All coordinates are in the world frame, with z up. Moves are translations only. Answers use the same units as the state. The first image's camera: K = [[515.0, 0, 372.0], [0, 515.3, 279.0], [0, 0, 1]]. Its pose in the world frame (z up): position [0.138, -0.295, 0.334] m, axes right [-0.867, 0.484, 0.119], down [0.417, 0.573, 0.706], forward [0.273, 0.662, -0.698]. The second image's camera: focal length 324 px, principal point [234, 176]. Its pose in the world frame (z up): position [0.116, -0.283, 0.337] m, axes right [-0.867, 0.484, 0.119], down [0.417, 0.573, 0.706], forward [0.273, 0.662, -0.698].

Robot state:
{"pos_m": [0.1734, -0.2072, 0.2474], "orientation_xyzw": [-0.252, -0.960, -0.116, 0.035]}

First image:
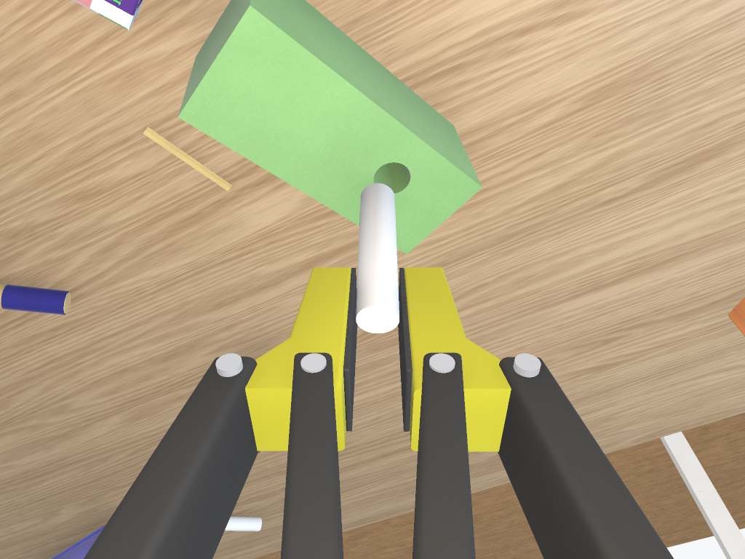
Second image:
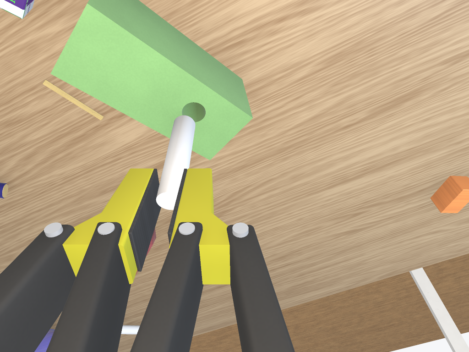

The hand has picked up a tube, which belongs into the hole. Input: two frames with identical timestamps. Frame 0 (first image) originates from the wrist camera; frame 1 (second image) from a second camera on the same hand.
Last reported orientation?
[-0.252, -0.960, -0.116, 0.035]
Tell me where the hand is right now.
[0.1734, -0.2072, 0.2474]
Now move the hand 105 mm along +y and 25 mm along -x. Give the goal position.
[0.1484, -0.1022, 0.2474]
